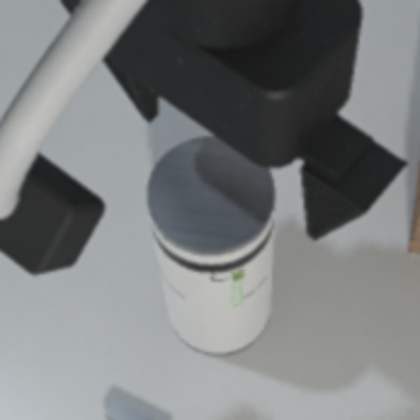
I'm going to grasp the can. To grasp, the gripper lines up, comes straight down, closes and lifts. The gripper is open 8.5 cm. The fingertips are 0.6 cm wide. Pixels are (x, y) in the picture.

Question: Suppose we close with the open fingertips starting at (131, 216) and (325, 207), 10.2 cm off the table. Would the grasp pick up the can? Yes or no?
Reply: Yes
